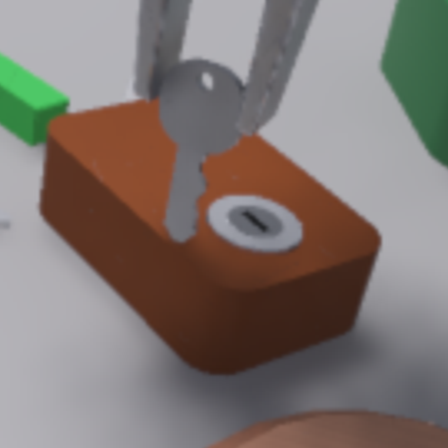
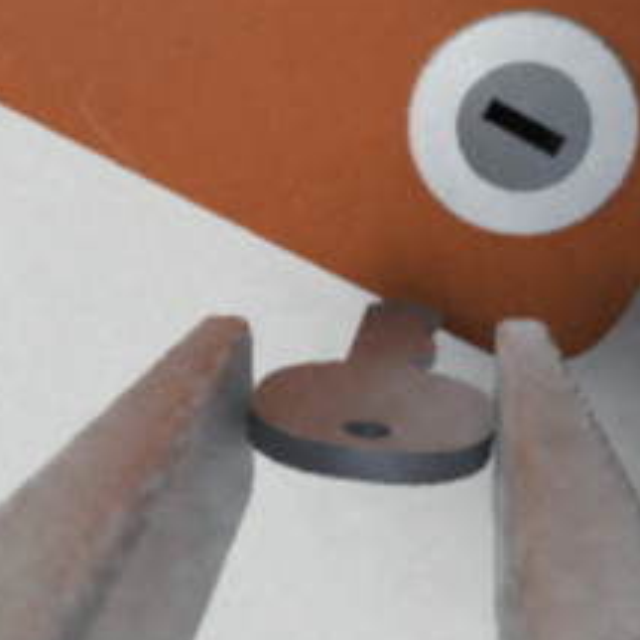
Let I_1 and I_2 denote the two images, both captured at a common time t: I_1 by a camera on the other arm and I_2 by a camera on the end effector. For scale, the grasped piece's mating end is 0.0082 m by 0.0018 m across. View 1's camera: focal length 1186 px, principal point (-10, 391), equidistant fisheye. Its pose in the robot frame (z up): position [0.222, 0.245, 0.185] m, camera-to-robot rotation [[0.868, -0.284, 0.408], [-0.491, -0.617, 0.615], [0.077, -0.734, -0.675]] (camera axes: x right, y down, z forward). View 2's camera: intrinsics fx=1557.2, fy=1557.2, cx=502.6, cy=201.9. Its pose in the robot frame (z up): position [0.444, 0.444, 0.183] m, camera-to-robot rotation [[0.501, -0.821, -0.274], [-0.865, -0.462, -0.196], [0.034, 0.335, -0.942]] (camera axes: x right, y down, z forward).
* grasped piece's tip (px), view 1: (179, 239)
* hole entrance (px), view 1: (255, 221)
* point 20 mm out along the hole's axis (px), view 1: (272, 152)
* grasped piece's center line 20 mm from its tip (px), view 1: (193, 162)
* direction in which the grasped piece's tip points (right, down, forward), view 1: [-0.09, 0.82, 0.57]
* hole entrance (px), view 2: (524, 127)
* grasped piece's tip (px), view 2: (407, 308)
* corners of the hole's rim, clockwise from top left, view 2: (492, 96), (567, 137), (555, 158), (480, 117)
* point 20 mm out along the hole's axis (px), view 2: (534, 191)
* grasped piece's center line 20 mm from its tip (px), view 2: (389, 367)
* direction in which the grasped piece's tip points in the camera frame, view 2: [0.03, -0.21, 0.98]
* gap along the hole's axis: 0 mm
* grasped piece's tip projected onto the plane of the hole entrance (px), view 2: (408, 307)
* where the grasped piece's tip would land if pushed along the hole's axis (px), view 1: (178, 240)

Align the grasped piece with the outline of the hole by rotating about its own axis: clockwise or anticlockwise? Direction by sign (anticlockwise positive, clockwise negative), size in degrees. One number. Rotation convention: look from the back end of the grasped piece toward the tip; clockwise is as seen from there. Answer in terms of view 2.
-23.3

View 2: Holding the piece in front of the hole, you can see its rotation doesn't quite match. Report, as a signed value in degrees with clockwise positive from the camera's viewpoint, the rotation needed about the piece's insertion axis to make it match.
+23.3 degrees

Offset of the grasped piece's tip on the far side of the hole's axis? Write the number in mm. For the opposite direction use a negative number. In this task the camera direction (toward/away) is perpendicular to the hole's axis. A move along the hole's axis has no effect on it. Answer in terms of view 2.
20

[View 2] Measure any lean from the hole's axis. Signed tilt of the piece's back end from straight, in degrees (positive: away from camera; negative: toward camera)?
-7.3°

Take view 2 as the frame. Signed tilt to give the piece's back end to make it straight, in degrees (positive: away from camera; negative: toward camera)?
+7.3°

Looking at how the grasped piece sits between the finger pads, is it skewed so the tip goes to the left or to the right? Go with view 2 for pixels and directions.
right

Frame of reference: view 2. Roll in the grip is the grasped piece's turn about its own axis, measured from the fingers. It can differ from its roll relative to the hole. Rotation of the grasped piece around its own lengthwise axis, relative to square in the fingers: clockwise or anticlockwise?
clockwise
